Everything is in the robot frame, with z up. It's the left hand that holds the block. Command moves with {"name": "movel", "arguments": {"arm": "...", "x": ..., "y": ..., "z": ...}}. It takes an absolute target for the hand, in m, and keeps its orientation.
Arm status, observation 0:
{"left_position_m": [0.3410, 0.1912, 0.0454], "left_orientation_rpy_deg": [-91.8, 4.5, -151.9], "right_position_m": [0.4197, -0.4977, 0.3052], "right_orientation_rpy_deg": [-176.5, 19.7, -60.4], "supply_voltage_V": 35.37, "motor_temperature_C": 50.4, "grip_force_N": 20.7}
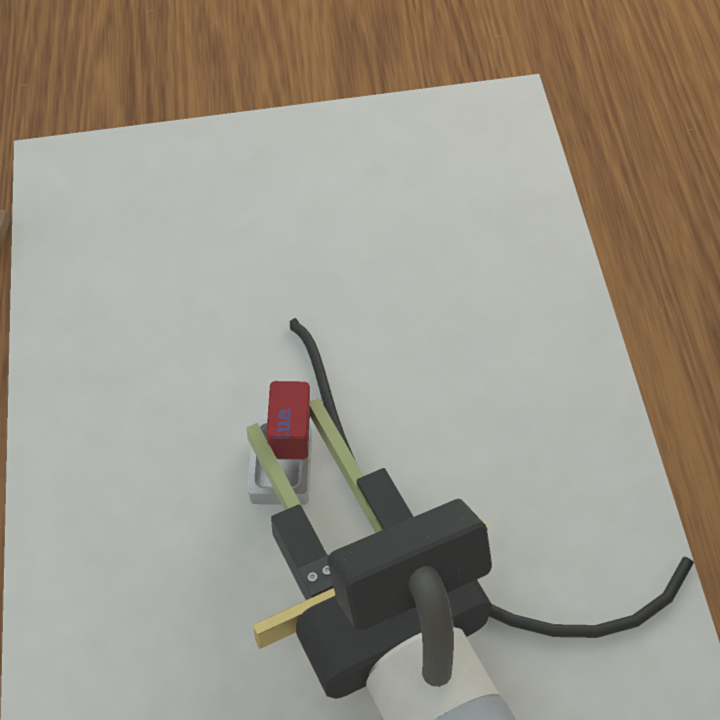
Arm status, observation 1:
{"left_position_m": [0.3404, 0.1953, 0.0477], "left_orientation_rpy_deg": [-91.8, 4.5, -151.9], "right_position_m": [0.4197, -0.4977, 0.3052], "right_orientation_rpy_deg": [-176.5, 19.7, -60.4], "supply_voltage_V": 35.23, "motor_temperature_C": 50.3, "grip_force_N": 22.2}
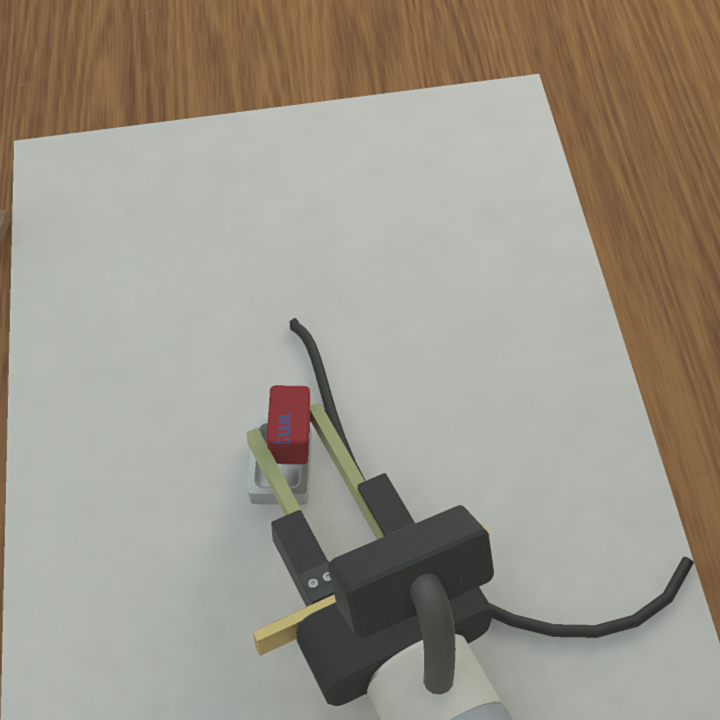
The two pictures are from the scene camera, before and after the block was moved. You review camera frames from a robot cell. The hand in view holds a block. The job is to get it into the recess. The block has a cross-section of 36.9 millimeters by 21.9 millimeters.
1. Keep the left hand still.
{"name": "movel", "arguments": {"arm": "left", "x": 0.3404, "y": 0.1953, "z": 0.0477}}

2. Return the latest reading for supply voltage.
35.23 V
